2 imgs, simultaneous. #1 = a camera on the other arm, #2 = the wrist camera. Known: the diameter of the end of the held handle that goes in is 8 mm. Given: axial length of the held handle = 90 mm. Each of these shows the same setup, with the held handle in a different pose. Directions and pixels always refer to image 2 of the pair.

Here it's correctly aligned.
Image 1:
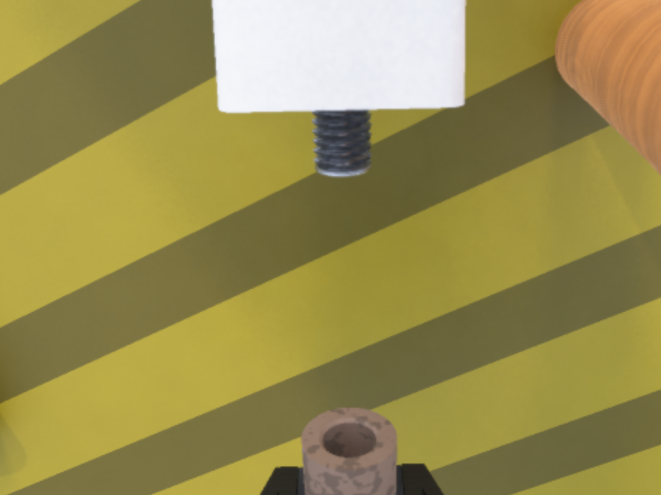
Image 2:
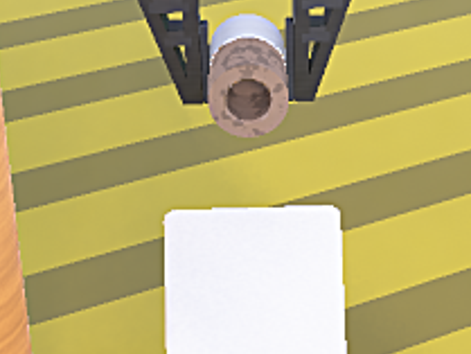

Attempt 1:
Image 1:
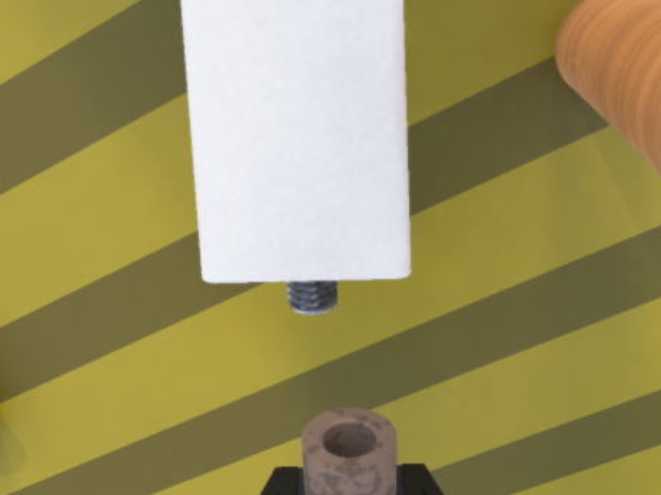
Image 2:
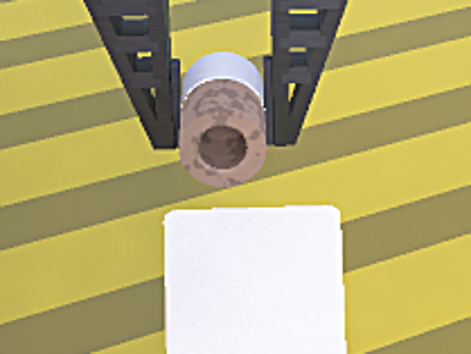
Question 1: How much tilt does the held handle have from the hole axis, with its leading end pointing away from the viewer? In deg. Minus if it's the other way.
0
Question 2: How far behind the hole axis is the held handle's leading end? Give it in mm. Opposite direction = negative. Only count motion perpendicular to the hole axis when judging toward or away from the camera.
2.3
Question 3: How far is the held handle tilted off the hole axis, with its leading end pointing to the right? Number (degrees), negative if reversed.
0
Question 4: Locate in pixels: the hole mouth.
(222, 149)
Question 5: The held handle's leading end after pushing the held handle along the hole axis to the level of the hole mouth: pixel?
(250, 160)

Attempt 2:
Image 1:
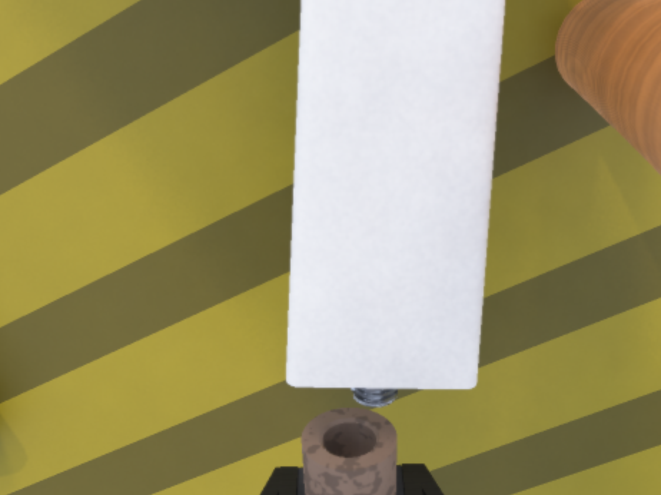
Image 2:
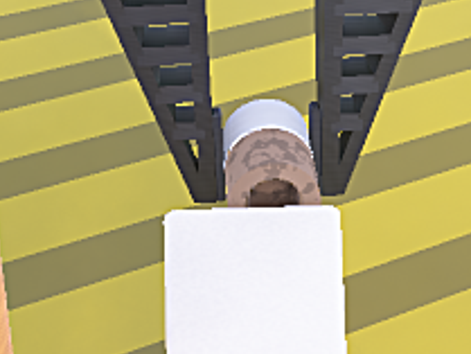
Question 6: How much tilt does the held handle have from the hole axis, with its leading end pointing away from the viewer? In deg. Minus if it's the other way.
-1
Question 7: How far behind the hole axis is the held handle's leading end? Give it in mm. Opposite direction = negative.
1.2
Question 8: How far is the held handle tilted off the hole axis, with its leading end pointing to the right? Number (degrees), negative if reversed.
3
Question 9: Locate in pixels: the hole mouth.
(274, 204)
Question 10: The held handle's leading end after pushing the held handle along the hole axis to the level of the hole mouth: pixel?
(249, 213)

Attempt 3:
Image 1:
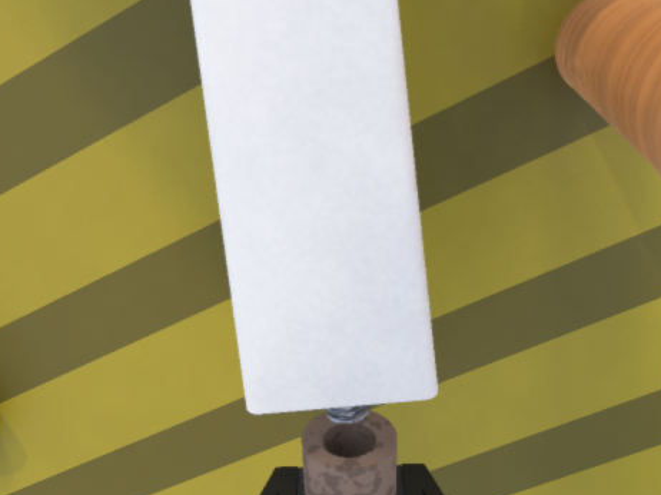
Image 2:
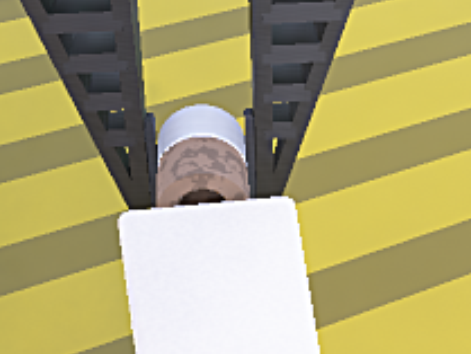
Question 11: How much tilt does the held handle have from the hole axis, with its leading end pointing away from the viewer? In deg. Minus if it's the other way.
-1
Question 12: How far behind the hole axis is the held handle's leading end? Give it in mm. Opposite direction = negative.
-0.2
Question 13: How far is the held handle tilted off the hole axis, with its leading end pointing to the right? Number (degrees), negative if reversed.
-4
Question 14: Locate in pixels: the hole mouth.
(203, 213)
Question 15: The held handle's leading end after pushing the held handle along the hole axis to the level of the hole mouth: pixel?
(203, 212)

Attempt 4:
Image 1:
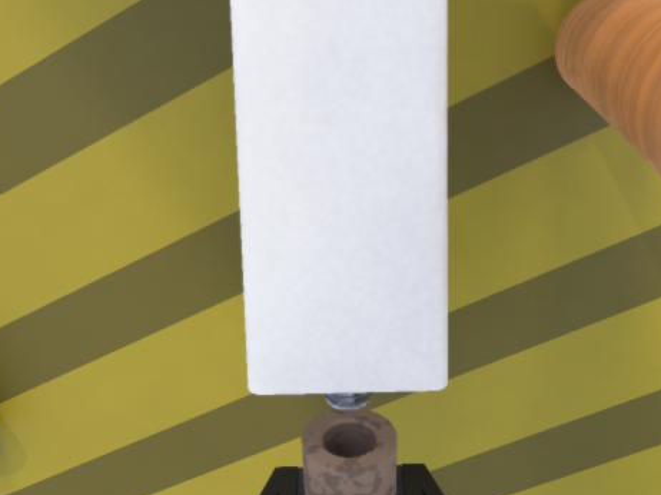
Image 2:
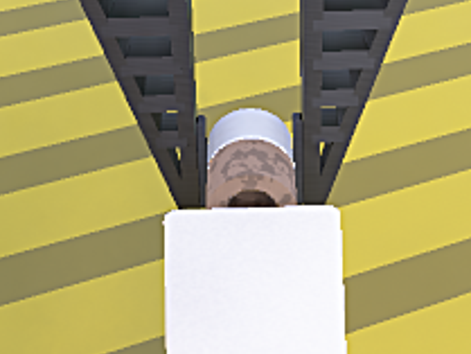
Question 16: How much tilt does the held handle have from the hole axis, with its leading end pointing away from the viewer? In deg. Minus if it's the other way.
0
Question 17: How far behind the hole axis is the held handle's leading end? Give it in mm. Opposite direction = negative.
-1.8
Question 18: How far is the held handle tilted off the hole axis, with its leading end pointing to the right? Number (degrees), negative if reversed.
0
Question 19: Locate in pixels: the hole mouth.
(251, 213)
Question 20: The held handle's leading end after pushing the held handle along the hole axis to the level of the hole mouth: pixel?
(251, 205)

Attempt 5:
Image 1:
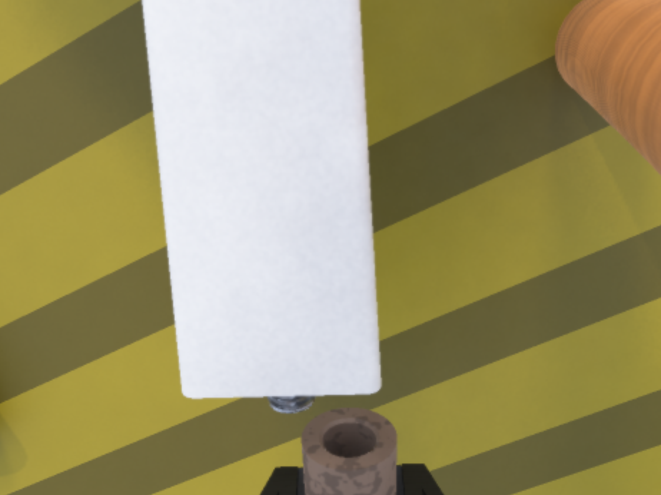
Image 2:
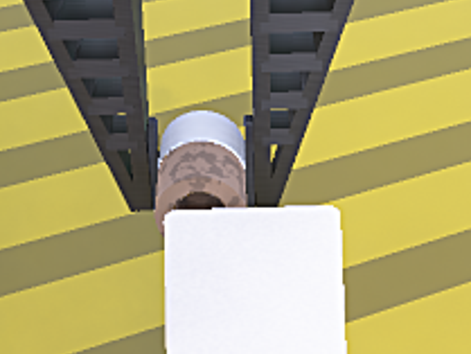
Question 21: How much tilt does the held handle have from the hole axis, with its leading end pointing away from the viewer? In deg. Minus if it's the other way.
0
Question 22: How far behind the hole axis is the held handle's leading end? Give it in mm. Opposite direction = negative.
-2.1
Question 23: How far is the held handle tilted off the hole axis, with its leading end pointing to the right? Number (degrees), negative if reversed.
0
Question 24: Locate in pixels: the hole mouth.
(200, 216)
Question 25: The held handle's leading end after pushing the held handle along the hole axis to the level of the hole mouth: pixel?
(251, 206)
